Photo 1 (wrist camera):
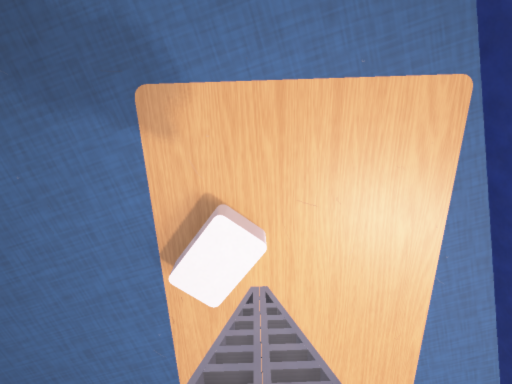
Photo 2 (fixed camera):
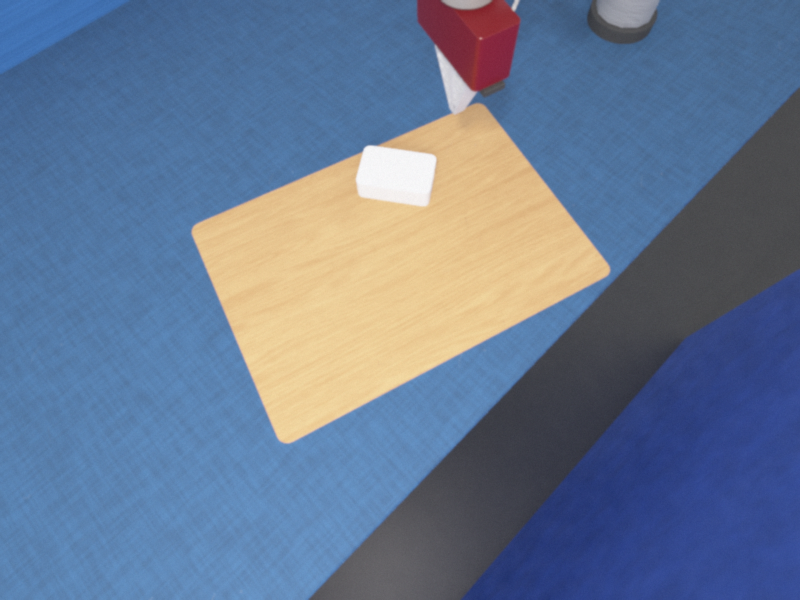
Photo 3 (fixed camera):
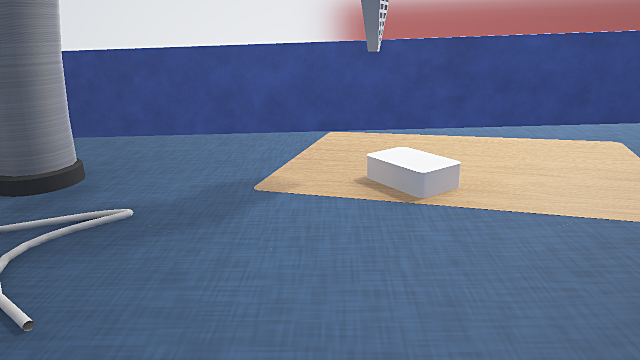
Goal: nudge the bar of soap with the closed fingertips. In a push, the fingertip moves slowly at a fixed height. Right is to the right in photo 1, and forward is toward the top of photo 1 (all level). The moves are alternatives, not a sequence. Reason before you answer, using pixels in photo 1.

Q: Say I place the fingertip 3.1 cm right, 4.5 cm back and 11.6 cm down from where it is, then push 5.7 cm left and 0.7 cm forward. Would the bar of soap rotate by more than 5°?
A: Center of mass: (218, 256)
Path: (289, 252) to (228, 246)
Looking along the push, its line passes 1.3 cm right of the center of mass.
Pushing on the right turns it counterclockwise.
Answer: Yes

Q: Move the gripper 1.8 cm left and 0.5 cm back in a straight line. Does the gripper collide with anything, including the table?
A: Path of the gripper's tip: (259, 294) to (224, 302)
Height above the table: 13.0 cm to 13.0 cm
Nothing is in the way.
Answer: No.

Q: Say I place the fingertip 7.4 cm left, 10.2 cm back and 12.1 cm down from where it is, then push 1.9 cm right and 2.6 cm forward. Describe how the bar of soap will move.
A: Center of mass: (218, 256)
Path: (184, 300) to (201, 278)
The line of the push goes through the center of mass.
That leaves almost no lever to turn it.
Answer: It slides along with almost no turn.
